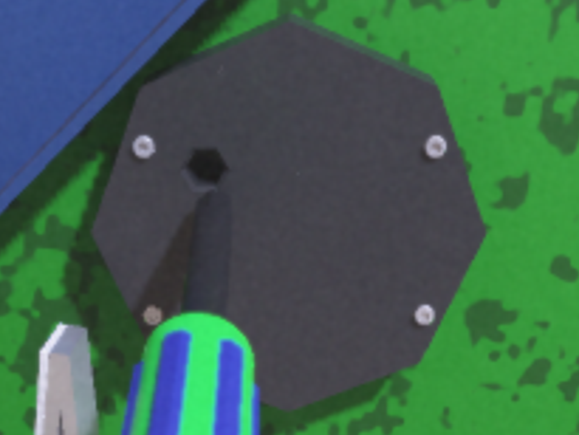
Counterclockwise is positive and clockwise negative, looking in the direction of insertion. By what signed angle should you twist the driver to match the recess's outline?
+20°
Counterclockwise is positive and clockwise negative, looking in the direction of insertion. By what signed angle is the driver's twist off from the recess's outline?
-20°
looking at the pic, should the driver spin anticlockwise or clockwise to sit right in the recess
anticlockwise
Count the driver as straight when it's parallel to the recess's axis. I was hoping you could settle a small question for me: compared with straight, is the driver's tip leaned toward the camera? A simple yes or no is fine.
Yes
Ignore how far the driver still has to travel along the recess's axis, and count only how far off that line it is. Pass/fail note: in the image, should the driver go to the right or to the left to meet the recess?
To the left
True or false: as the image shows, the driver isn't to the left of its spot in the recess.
True
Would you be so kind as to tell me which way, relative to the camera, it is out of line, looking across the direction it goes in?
Away from the camera
